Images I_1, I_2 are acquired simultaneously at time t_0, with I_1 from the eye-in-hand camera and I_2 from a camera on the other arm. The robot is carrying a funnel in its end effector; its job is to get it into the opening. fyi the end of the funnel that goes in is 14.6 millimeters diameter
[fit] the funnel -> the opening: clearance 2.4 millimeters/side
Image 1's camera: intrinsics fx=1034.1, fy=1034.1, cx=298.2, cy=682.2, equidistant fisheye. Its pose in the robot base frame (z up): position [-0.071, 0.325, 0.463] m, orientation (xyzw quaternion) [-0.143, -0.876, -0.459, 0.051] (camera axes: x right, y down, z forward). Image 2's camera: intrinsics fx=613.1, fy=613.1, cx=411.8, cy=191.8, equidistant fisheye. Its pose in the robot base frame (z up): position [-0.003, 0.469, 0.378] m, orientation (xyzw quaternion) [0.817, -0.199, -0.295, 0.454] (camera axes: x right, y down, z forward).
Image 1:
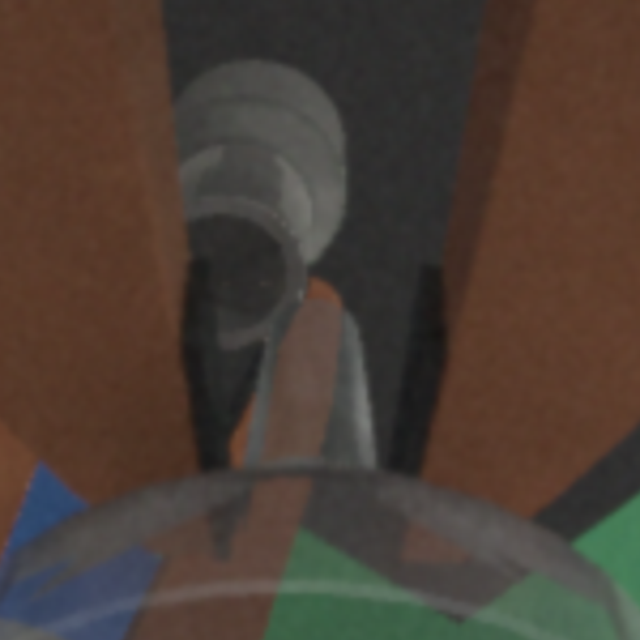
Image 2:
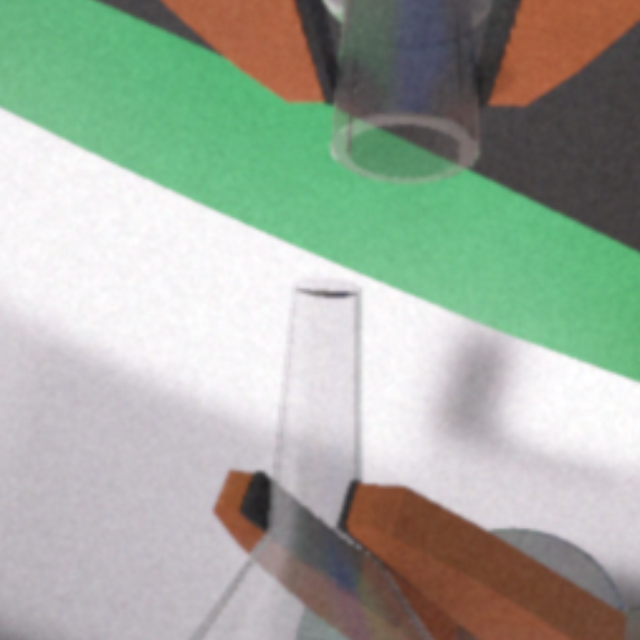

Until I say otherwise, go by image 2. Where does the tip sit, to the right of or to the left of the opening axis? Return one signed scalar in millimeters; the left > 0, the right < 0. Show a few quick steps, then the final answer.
Tip at [327, 286], opening at [404, 153]
Gap along the axis ≈ 21.8 mm
Pushed straight in, it lands at [335, 167]
Its miss has a component of 68.2 px to the left
Scale that way ≈ 5.78 px/mm
Offset = 68.2 / 5.78 = 11.8 mm
Final answer: 11.8
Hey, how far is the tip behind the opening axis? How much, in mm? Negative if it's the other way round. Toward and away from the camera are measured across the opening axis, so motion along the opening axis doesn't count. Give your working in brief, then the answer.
Image 2: tip at [327, 286], opening at [404, 153]
Image 1: tip at [313, 338], opening at [222, 274]
Let g be the gap along the axis, d the offset away from image 2's camera, and s the offset to the right in image 2
s ≈ -11.8 mm
In image 2 it looks 22.1 mm out along the axis: 0.89 g + 0.46 d + 0.03 s = 22.1
In image 1 it looks 5.7 mm out along the axis: 0.39 g - 0.88 d - 0.27 s = 5.7
Solving: g = 21.7 mm, d = 6.8 mm
Final answer: 6.8
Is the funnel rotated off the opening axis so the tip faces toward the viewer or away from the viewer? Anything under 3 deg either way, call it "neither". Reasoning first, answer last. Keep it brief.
Tip at [327, 286]
50 mm back along its center line: [314, 592]
If it were straight, that would be at [314, 592]
The difference has a component of 0.0 px away from the viewer
At about 1.47 px/mm, that's 0.0 / 1.47 = 0.0 mm
Its tail end leans asin(0.0 / 50) = 0° that way
Final answer: neither
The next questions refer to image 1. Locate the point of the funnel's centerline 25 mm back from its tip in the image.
[310, 438]
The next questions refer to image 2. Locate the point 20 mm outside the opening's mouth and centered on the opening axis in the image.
[402, 267]
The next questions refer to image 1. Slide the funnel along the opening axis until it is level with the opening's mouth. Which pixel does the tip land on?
[315, 275]
